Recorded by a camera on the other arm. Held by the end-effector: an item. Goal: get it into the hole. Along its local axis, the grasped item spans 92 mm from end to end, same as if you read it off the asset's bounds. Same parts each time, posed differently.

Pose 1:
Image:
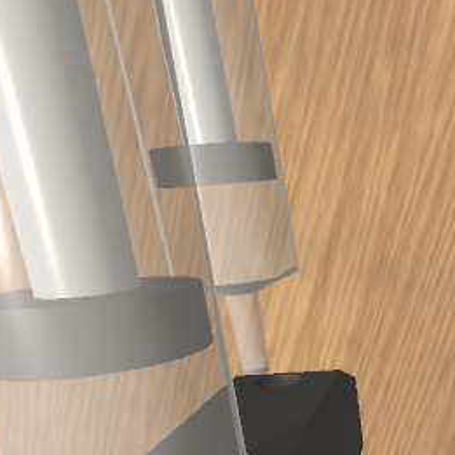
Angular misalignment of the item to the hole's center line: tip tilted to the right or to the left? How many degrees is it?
right, 1.6°
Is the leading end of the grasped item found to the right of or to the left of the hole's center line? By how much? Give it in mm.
left, 4 mm
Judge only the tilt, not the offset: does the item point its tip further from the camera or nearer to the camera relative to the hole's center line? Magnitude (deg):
further, 0.5°
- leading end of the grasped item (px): (256, 371)

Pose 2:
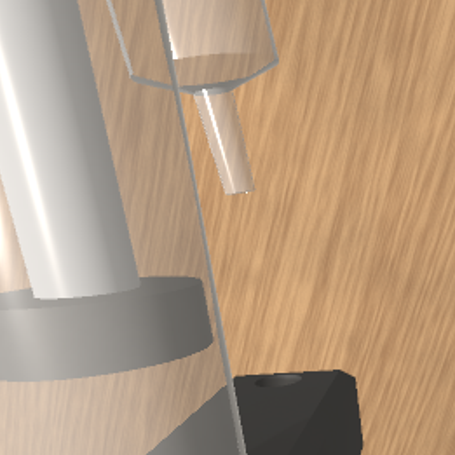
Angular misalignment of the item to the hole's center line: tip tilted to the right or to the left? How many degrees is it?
right, 6.3°
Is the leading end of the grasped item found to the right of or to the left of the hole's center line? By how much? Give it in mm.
left, 1 mm
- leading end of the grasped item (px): (240, 192)

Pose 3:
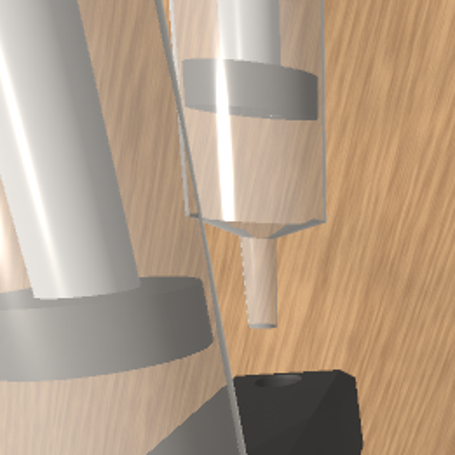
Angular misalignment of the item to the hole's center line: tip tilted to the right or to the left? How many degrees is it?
left, 6.5°
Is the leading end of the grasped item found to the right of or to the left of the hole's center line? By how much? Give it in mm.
left, 1 mm
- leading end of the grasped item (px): (262, 326)

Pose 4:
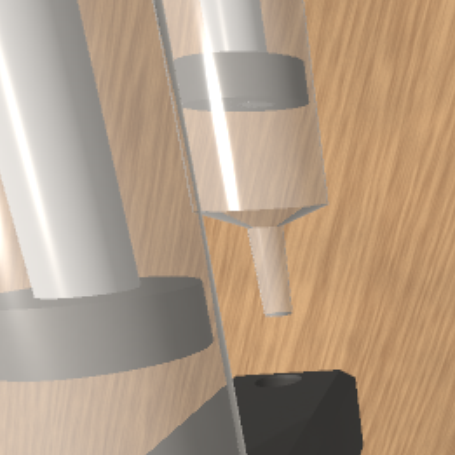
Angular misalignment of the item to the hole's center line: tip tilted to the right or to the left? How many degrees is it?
0.0°
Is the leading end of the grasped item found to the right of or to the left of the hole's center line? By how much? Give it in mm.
right, 2 mm
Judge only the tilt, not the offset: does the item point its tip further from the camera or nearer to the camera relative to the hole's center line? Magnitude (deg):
0.0°
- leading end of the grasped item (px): (278, 314)

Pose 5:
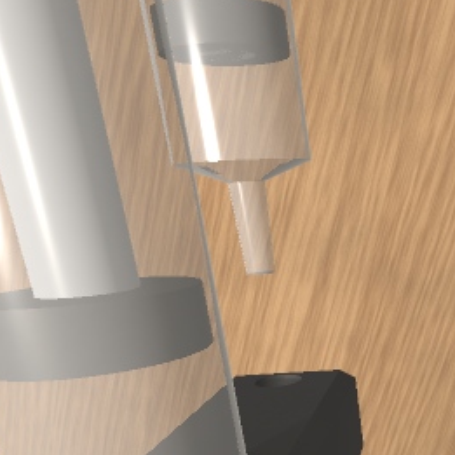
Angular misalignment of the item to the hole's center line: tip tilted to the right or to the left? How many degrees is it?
0.0°
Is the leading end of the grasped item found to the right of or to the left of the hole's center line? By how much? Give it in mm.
0 mm
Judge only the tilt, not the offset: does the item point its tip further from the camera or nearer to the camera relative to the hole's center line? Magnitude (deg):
0.0°
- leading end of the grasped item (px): (261, 273)

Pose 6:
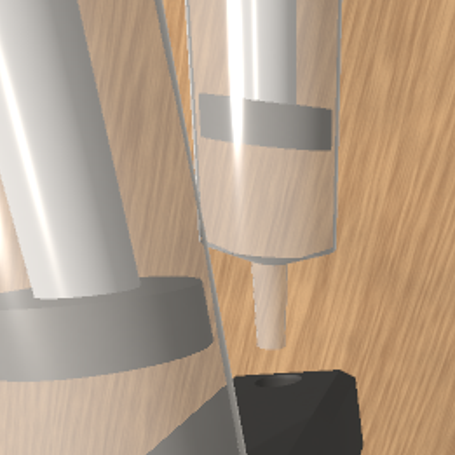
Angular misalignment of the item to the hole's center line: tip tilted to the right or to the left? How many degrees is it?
left, 7.6°
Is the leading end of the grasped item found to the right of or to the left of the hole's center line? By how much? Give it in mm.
0 mm
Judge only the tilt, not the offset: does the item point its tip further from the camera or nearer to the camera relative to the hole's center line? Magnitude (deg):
further, 7.3°
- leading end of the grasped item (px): (271, 345)

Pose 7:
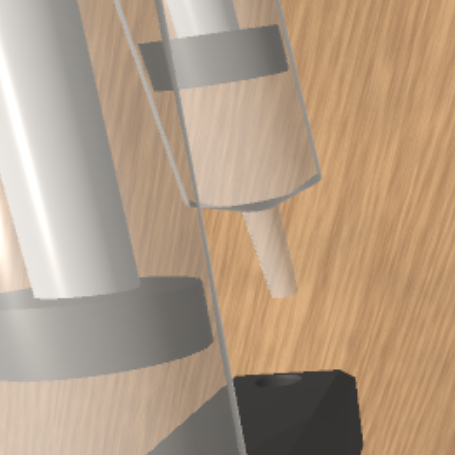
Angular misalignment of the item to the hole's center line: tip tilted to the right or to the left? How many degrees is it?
right, 7.5°
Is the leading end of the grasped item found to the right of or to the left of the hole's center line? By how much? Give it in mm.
right, 4 mm
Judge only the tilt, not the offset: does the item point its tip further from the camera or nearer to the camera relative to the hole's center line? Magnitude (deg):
further, 10.7°
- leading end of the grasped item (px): (285, 293)

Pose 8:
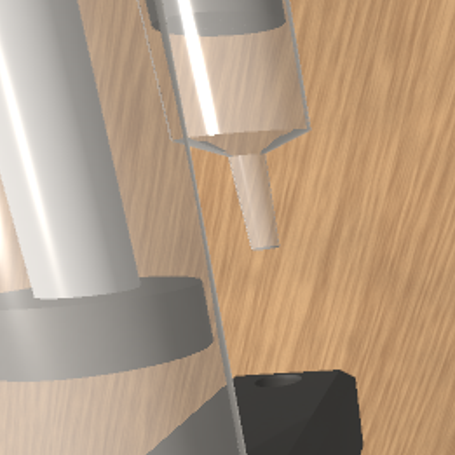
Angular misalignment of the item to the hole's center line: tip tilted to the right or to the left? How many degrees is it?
right, 2.6°
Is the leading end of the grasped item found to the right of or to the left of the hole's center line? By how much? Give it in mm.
right, 1 mm
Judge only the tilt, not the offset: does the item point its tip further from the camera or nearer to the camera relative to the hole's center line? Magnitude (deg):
further, 1.8°
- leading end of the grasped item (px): (265, 248)
